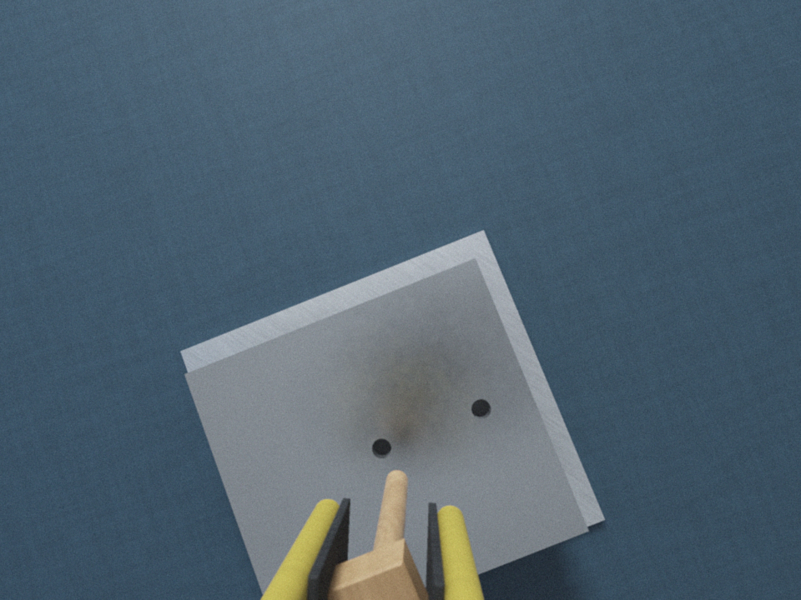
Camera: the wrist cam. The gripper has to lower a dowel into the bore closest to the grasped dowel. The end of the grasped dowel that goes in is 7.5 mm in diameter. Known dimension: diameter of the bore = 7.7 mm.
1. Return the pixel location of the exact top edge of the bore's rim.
[381, 438]
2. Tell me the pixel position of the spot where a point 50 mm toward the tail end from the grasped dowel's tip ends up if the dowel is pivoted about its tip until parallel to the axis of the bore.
[387, 548]
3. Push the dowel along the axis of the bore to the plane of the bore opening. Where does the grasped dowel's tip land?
[400, 460]
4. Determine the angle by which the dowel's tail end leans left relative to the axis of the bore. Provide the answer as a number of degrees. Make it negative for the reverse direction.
0
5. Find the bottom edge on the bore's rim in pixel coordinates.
[381, 458]
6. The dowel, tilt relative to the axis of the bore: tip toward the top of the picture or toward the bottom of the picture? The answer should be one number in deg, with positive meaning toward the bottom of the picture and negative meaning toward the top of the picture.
-5
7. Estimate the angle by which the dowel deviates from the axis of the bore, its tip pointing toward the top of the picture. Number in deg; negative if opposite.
5
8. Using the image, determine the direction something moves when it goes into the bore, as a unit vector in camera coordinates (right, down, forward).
[0.04, 0.07, 1.00]
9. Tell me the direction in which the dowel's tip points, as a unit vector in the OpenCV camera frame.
[0.04, -0.01, 1.00]
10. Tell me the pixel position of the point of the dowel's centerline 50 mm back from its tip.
[386, 566]
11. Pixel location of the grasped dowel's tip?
[397, 481]
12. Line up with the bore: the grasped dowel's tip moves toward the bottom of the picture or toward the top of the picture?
up
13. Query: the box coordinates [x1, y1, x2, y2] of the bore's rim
[371, 438, 391, 458]
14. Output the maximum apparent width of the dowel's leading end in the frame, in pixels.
22 px
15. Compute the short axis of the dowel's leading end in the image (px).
21 px
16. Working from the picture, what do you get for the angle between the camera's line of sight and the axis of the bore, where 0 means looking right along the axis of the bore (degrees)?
14°
